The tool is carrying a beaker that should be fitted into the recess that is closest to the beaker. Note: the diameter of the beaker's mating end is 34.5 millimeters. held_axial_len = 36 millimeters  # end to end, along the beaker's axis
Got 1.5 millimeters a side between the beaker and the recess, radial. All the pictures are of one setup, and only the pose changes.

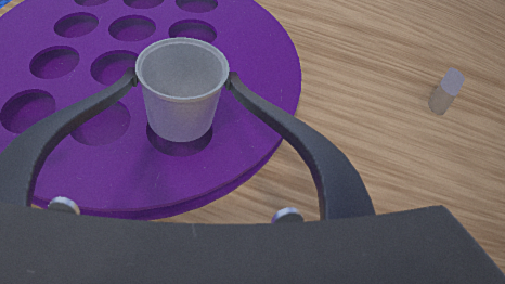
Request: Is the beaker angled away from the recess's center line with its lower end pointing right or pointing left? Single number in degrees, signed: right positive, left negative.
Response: 0
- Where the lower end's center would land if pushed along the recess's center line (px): (179, 129)

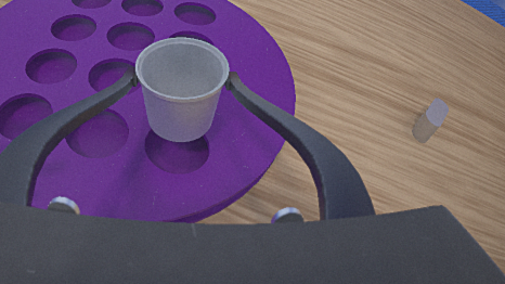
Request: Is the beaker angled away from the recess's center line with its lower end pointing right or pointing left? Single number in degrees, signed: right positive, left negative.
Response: 6
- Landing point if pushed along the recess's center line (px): (175, 137)

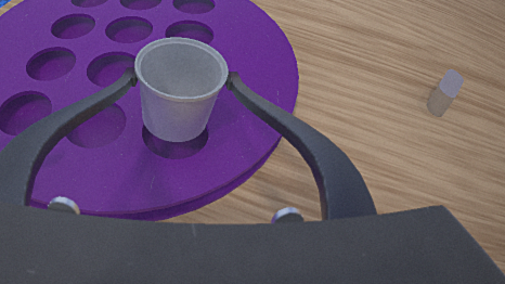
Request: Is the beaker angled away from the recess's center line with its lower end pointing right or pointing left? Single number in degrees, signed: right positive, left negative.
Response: -4
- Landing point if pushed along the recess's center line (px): (174, 129)
